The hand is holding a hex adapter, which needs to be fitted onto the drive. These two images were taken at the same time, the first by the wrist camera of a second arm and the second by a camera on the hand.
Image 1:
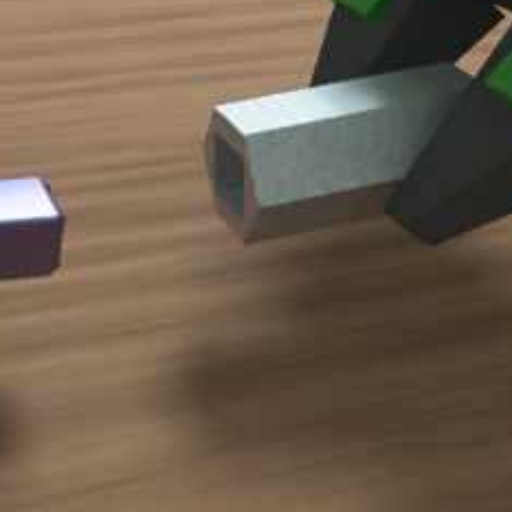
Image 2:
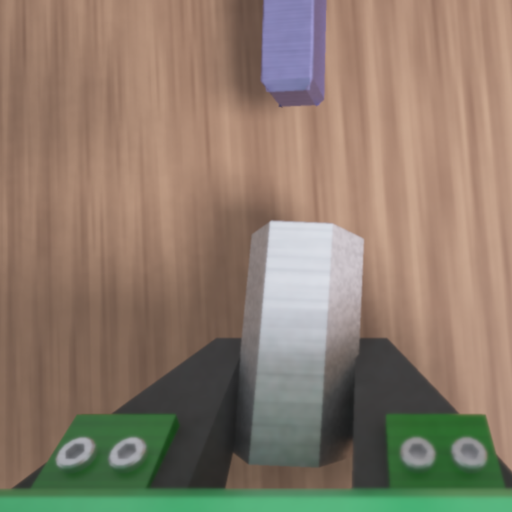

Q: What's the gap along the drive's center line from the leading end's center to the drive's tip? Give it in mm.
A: 33.9 mm
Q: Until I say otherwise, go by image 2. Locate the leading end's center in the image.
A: (307,235)
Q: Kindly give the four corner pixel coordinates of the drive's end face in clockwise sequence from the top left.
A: (265,90), (309,88), (319,106), (279,108)
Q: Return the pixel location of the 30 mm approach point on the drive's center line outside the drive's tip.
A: (290,221)
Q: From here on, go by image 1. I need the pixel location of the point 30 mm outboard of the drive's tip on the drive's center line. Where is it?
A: (217,210)
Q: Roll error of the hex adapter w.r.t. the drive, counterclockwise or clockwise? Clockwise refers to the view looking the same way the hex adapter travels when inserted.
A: Clockwise
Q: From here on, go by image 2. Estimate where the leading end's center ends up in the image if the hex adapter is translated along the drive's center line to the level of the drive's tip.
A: (311,91)
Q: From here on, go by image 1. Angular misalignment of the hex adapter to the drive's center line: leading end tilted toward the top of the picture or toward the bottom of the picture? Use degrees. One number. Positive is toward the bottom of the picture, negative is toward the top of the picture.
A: +6.5
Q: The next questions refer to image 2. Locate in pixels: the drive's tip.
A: (293,98)
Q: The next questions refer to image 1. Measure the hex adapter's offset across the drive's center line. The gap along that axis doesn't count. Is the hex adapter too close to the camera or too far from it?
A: Too far
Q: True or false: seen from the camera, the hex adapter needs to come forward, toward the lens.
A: True
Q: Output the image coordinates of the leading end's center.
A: (228,176)
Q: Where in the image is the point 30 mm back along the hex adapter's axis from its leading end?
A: (381,144)
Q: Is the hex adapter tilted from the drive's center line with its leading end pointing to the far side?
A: Yes
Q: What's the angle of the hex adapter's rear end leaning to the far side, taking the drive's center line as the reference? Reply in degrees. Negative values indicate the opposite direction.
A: -5.2
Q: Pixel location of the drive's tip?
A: (54,225)
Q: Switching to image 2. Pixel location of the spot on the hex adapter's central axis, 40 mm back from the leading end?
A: (294,420)
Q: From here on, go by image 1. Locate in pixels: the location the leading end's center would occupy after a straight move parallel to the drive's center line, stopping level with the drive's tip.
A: (48,190)
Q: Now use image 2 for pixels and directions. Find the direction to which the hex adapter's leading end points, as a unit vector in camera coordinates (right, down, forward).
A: [0.04, -0.98, 0.21]
